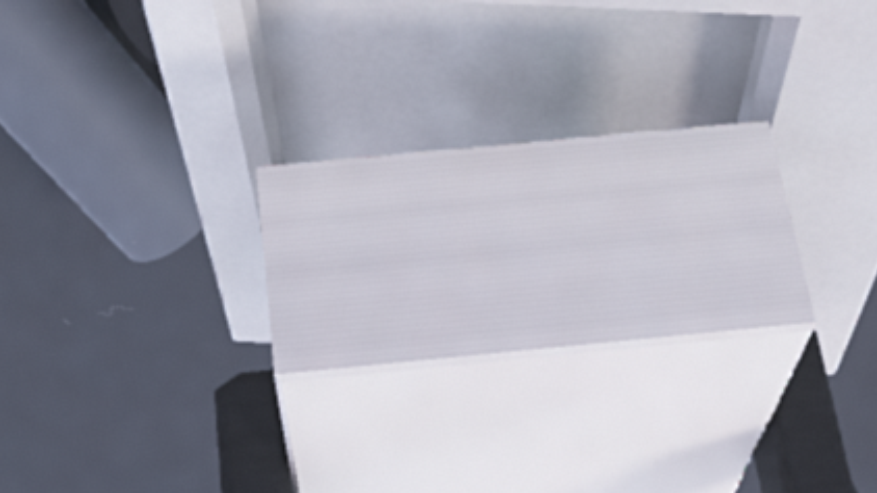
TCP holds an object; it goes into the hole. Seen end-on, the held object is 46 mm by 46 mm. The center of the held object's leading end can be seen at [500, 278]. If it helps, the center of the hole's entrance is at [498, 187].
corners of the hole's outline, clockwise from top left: [235, 7], [774, 31], [700, 325], [292, 303]
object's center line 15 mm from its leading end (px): [519, 408]
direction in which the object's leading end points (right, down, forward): [-0.11, -0.93, 0.36]
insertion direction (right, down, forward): [0.08, -0.91, 0.40]
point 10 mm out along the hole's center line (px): [491, 268]
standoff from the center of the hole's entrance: 9.6 mm
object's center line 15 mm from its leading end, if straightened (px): [490, 405]
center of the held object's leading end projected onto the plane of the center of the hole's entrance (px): [505, 201]
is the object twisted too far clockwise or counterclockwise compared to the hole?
clockwise
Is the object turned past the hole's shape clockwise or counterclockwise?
clockwise
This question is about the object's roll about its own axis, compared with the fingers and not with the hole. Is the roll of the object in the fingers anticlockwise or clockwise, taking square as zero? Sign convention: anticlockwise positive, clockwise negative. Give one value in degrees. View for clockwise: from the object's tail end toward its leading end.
0
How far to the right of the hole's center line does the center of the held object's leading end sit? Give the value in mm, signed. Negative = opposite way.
0.9
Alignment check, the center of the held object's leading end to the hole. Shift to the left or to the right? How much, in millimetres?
left, 0.9 mm
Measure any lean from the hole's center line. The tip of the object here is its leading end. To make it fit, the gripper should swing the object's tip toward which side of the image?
Right
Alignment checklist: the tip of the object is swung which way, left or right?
left
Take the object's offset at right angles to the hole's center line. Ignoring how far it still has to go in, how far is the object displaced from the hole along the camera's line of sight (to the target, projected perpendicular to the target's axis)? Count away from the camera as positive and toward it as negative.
+2.3 mm
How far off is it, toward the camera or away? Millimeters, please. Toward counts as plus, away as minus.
-2.3 mm
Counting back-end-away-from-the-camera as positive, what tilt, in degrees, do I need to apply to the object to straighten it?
-2 degrees
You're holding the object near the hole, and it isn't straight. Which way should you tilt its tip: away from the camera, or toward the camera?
away
